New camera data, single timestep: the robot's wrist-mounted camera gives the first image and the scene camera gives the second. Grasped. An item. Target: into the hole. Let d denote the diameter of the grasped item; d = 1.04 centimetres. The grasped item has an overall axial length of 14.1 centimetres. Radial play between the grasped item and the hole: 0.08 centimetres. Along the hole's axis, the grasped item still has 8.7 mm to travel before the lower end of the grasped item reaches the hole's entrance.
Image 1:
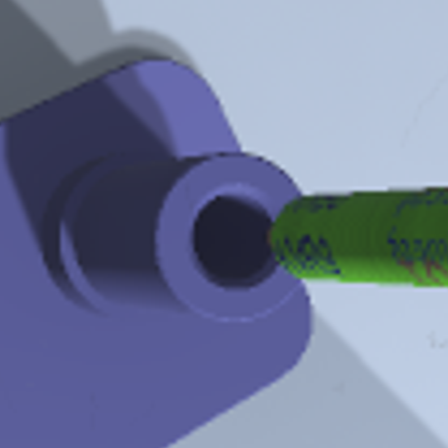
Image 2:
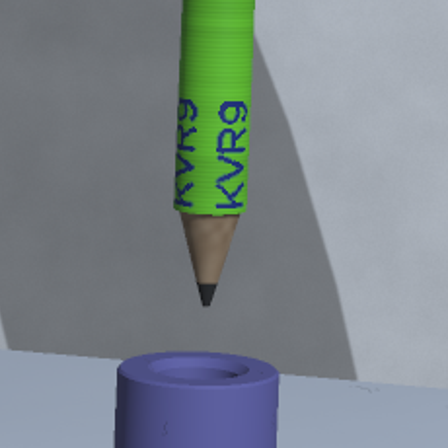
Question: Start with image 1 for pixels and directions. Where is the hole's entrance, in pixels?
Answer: (237, 236)
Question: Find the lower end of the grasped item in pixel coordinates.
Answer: (267, 237)
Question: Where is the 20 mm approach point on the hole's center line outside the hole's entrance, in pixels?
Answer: (298, 236)
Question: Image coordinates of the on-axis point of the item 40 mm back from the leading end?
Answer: (414, 237)
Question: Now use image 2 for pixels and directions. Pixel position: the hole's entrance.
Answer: (198, 367)
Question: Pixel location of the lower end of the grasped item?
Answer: (206, 306)
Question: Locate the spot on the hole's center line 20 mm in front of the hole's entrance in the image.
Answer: (204, 225)
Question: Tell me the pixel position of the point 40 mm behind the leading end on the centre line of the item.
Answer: (217, 22)
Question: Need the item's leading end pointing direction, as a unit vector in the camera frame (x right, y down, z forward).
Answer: [-0.04, 1.00, -0.05]
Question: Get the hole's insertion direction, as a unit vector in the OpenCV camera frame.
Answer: [-0.04, 1.00, -0.05]
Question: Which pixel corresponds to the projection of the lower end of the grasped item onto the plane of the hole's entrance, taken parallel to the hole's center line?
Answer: (203, 368)
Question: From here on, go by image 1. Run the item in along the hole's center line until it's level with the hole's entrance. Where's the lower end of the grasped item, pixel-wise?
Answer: (242, 237)
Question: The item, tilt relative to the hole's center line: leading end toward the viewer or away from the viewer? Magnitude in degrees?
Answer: 0°
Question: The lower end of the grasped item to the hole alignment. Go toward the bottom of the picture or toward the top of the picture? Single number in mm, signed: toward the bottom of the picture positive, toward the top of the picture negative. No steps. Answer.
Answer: -0.1
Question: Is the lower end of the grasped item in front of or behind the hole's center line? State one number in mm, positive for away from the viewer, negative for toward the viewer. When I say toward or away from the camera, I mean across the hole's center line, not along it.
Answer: 0.7
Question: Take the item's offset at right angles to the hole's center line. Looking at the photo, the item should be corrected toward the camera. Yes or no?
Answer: Yes
